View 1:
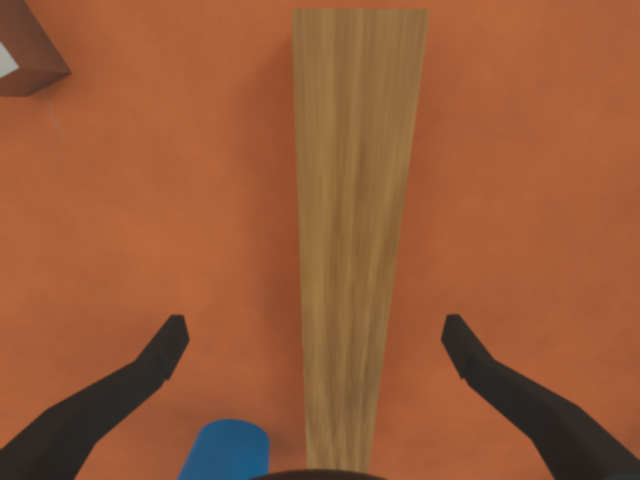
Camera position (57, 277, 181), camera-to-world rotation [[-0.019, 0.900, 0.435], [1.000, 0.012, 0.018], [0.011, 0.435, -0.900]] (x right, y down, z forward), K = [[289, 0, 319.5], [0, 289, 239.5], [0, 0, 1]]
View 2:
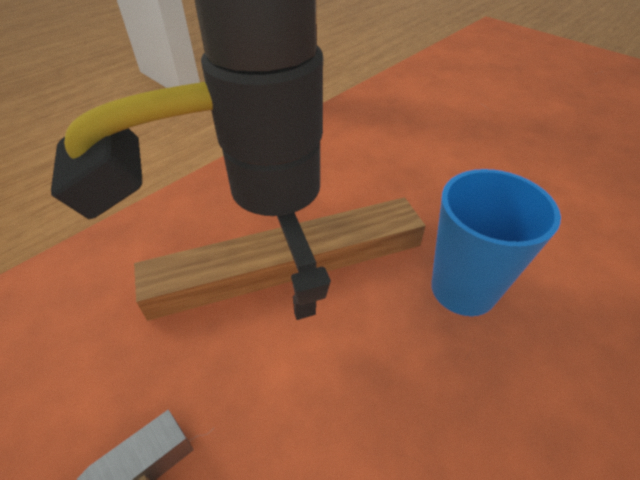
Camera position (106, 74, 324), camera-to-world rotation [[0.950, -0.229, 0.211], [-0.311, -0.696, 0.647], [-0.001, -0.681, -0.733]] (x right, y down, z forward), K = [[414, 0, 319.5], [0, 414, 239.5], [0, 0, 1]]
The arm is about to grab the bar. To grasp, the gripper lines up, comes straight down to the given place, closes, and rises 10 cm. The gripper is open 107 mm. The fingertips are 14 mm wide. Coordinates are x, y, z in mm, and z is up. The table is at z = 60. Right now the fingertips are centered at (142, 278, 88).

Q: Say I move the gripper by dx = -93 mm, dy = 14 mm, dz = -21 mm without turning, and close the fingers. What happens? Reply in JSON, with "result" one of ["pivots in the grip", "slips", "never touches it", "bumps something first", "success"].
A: {"result": "success"}

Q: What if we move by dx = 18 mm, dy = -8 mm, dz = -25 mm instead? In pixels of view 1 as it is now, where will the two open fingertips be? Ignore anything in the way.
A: (197, 319) and (402, 319)

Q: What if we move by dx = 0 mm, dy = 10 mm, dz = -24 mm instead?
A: (228, 293) and (445, 293)

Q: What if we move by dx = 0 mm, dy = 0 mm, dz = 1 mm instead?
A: (185, 330) and (444, 329)

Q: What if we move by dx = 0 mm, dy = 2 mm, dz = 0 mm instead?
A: (193, 327) and (449, 327)

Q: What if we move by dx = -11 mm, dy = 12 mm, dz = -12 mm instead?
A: (222, 288) and (465, 288)

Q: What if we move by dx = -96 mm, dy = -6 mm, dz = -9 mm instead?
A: (120, 58) and (477, 62)

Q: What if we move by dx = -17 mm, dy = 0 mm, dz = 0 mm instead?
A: (179, 293) and (452, 293)

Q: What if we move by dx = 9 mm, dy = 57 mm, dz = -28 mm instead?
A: (322, 304) and (526, 304)
